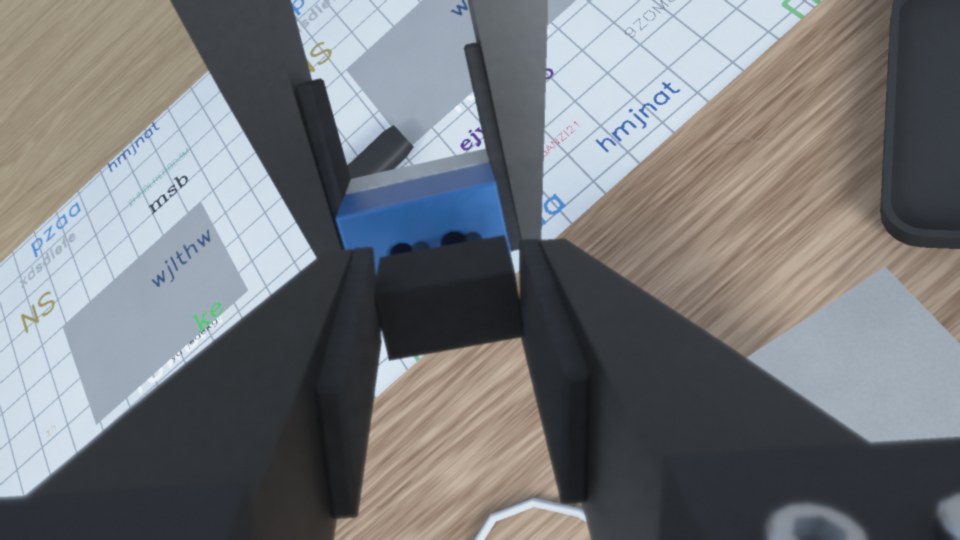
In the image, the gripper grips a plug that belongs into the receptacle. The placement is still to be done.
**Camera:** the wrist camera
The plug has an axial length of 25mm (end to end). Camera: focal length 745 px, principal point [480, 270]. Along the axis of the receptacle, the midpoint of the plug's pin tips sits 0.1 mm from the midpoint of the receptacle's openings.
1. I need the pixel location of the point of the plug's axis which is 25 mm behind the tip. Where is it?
[450, 317]
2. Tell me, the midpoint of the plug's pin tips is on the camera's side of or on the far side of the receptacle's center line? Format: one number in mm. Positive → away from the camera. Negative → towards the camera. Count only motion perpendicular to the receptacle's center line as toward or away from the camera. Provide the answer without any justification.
-1
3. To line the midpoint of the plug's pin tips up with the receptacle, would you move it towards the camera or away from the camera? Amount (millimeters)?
Away, 1 mm
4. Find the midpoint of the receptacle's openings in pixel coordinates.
[428, 251]
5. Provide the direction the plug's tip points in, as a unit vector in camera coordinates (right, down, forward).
[-0.06, -0.37, 0.93]
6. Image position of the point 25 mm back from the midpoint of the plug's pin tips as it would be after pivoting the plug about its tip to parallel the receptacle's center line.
[450, 317]
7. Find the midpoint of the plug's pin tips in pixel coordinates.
[446, 246]
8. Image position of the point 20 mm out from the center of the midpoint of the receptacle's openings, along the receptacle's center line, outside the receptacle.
[427, 305]
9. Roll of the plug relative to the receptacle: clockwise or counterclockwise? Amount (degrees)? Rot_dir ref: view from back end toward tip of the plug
Clockwise, 3°
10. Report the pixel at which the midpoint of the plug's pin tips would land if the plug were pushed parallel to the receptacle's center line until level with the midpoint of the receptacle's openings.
[446, 246]
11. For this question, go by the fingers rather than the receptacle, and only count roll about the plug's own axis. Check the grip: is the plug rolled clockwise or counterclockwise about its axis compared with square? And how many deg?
Counterclockwise, 8°
